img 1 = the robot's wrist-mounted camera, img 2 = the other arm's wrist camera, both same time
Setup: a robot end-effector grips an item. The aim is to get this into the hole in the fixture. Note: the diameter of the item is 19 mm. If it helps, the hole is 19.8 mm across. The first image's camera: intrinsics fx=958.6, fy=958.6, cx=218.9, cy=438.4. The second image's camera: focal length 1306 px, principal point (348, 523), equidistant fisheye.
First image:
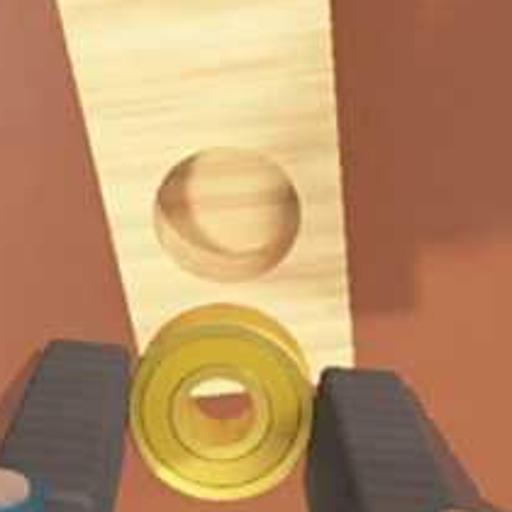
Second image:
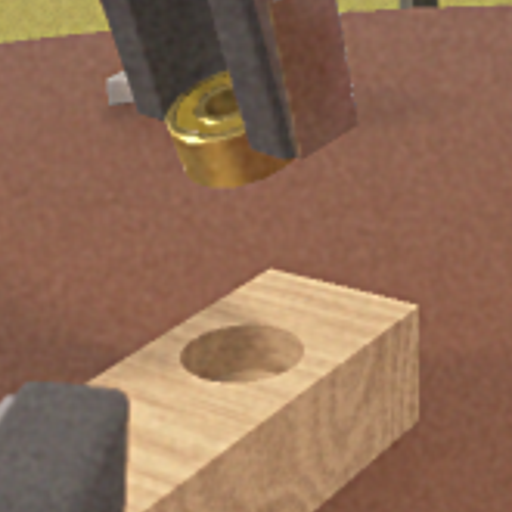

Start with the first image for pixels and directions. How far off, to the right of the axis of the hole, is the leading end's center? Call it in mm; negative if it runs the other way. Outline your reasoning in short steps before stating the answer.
Leading end at (223, 388), hole at (226, 218)
Gap along the axis ≈ 32.7 mm
Pushed straight in, it lands at (228, 246)
Its miss has a component of 3.2 px to the right
Scale that way ≈ 7.48 px/mm
Offset = 3.2 / 7.48 = 0.4 mm
Final answer: 0.4
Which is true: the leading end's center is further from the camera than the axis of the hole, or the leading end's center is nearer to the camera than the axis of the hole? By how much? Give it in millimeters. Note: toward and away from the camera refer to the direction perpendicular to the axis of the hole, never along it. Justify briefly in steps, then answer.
The first image: leading end at (223, 388), hole at (226, 218)
The second image: leading end at (245, 148), hole at (242, 352)
Let g be the gap along the axis, d the offset away from the first image's camera, and s the offset to the right in the first image
s ≈ 0.4 mm
In the first image it looks 18.0 mm out along the axis: 0.44 g + 0.9 d = 18.0
In the second image it looks 30.4 mm out along the axis: 0.89 g + 0.3 d + 0.35 s = 30.4
Solving: g = 32.6 mm, d = 4.0 mm
Final answer: 4.0 mm further
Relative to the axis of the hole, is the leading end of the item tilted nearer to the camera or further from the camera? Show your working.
Leading end at (223, 388)
10 mm back along its center line: (219, 418)
If it were straight, that would be at (221, 447)
The difference has a component of 26.0 px nearer to the camera
At about 7.82 px/mm, that's 26.0 / 7.82 = 3.3 mm
Its tail end leans asin(3.3 / 10) = 19° that way, so its leading end points further from the camera
Final answer: Further
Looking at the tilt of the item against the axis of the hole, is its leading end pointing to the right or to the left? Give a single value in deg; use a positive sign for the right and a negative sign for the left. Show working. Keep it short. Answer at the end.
Leading end at (223, 388)
10 mm back along its center line: (219, 418)
If it were straight, that would be at (221, 447)
The difference has a component of 3.0 px to the left
At about 10.03 px/mm, that's 3.0 / 10.03 = 0.3 mm
Its tail end leans asin(0.3 / 10) = 2° that way, so its leading end points to the right
Final answer: 2
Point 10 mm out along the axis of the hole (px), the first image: (224, 254)
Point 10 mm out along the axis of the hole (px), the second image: (237, 295)
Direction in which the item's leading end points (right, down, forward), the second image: [0.23, 0.61, 0.76]
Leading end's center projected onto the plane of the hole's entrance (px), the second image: (258, 342)
